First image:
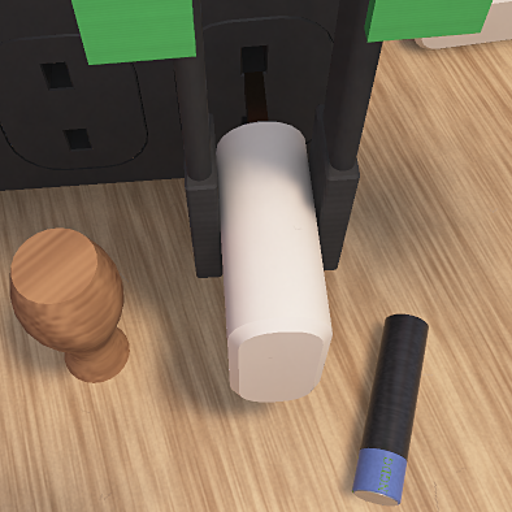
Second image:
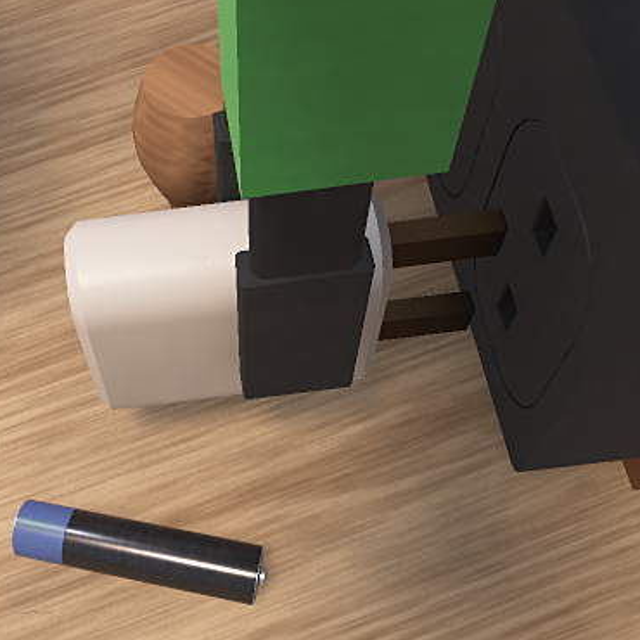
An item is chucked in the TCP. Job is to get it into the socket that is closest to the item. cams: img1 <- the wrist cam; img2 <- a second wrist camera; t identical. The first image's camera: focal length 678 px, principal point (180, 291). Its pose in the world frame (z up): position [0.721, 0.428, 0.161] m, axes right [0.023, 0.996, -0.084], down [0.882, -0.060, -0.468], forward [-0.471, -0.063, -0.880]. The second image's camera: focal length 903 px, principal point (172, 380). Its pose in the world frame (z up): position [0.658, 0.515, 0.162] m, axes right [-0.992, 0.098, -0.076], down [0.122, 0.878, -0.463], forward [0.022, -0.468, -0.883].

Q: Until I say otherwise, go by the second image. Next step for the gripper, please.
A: It's lined up and straight, so push it straight in.
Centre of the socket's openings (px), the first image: (253, 96)
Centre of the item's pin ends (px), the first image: (252, 115)
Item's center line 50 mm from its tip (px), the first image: (271, 303)
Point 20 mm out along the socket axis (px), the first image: (260, 161)
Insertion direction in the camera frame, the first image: [-0.02, -0.88, 0.47]
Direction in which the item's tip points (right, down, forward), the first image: [-0.02, -0.88, 0.47]
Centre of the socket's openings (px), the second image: (523, 271)
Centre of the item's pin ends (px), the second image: (484, 273)
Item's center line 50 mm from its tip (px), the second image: (174, 312)
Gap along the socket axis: 6.0 mm
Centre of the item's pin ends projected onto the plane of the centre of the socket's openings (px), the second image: (522, 269)
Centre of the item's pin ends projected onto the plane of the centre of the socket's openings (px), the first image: (251, 96)
